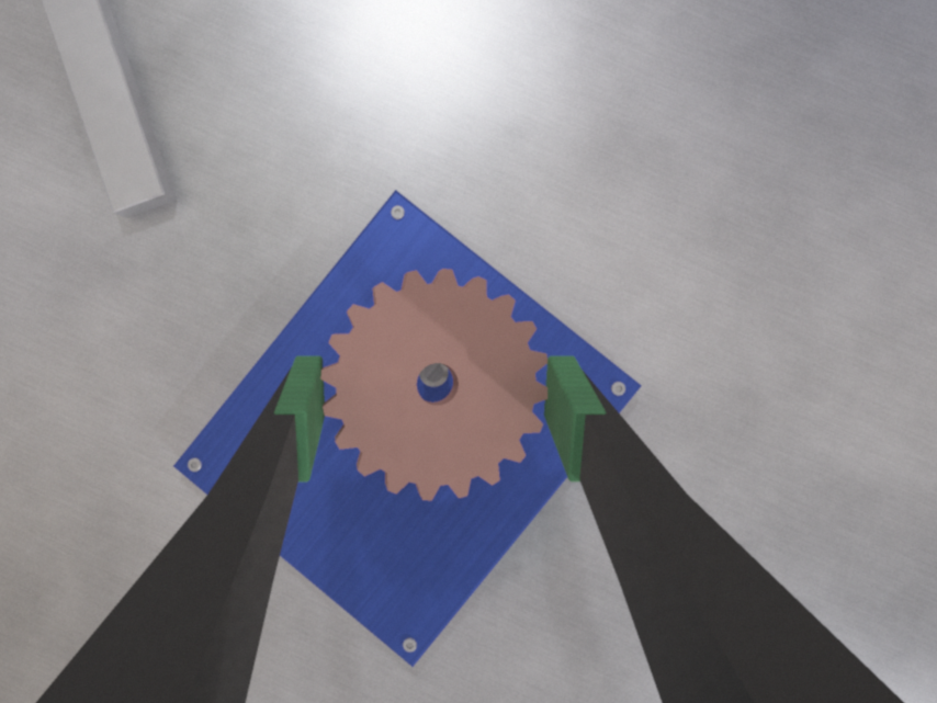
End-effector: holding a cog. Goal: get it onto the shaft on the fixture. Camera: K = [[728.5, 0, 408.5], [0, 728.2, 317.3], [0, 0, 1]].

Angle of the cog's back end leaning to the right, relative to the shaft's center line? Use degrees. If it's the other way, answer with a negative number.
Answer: 9
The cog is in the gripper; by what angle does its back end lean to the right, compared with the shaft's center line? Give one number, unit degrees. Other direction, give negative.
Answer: 9
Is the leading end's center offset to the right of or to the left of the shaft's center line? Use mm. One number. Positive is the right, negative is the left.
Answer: 0.0
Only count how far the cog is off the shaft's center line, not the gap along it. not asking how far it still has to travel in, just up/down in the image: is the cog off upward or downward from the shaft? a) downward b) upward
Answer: a
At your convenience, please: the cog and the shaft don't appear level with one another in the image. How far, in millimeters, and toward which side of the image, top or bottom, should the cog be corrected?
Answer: Toward the top, 1.8 mm
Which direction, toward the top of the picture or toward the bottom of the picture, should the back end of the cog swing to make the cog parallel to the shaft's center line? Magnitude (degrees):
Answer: 0 degrees
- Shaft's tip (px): [433, 372]
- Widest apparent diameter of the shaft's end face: 19 px
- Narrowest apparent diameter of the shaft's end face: 19 px
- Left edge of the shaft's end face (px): [423, 372]
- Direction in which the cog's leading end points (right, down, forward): [-0.11, 0.02, 0.99]
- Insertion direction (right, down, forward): [0.05, 0.02, 1.00]
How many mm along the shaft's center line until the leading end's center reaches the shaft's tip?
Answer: Hard to tell when looking along the axis: roughly 0 to 19 mm. A look from the side would settle it.
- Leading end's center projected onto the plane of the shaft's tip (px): [433, 379]
